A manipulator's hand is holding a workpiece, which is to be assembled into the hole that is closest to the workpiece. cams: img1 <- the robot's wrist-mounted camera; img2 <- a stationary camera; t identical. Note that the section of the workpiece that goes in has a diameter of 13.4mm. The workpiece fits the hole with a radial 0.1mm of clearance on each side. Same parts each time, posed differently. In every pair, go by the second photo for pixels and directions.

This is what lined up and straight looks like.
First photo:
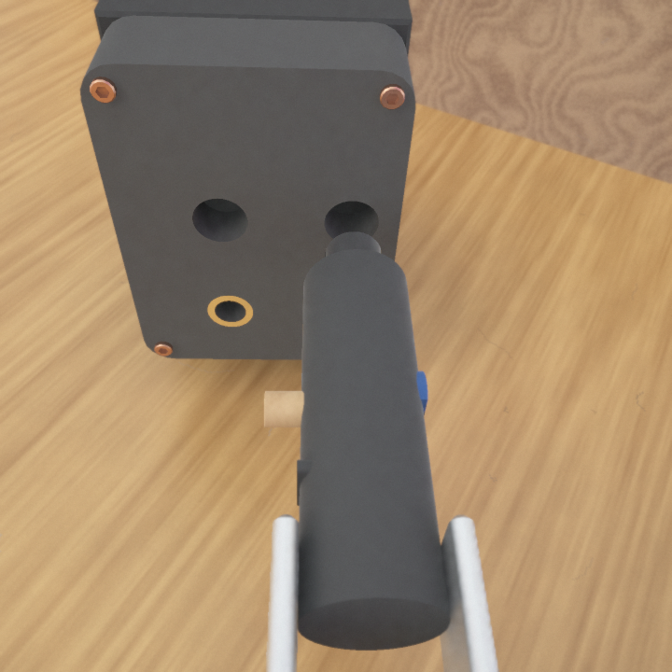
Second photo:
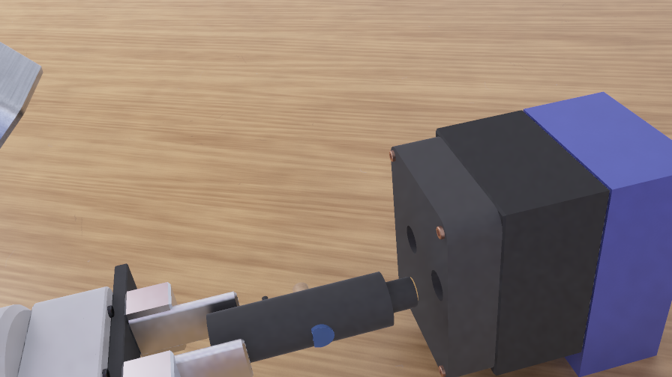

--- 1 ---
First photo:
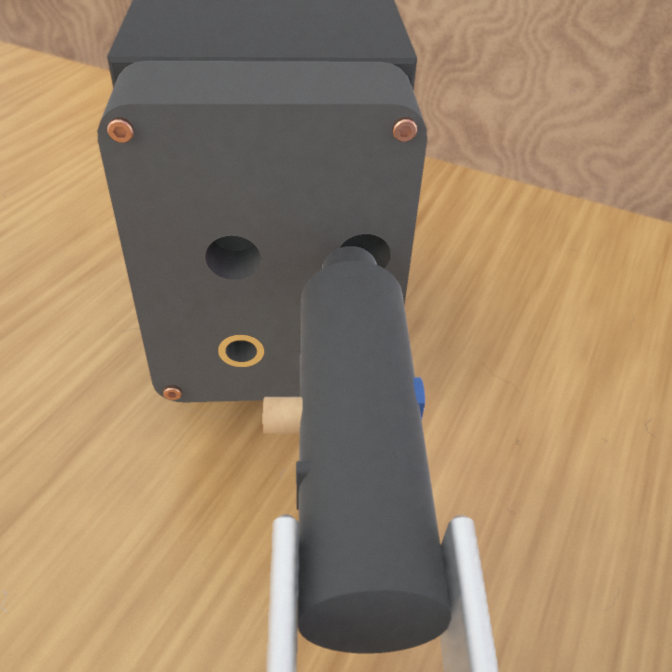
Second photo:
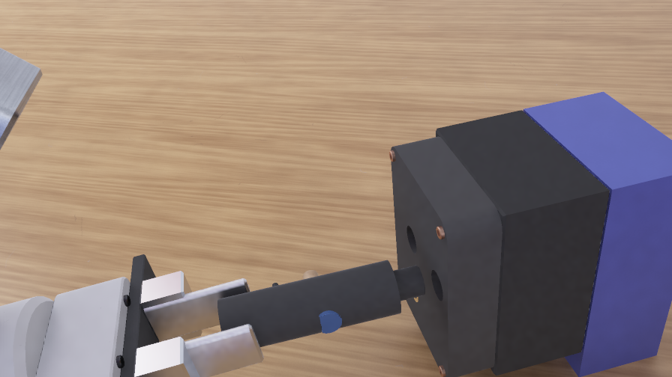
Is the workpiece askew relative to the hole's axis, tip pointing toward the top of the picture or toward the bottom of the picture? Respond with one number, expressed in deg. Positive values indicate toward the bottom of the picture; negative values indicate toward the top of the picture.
0.8
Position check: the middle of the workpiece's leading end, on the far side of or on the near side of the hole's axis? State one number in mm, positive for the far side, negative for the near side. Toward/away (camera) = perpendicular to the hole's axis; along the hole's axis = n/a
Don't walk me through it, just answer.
2.0

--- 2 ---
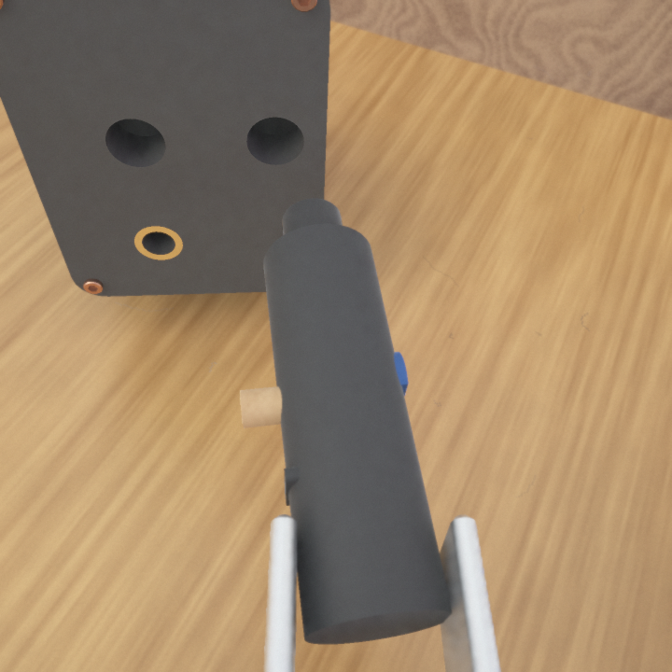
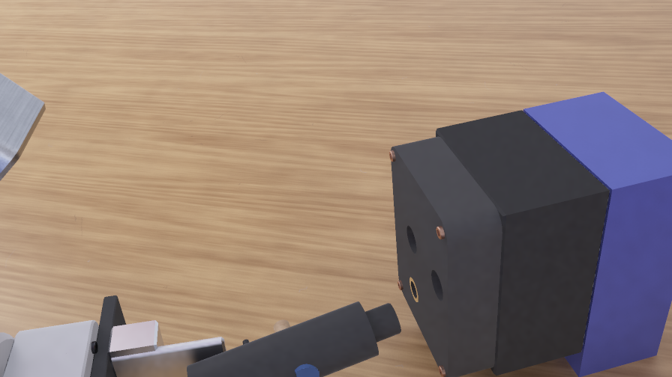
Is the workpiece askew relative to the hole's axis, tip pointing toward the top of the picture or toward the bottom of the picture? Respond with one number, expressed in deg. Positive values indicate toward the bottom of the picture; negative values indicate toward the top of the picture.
-6.3
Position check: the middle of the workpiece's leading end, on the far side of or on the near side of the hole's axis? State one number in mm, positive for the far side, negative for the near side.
-1.6
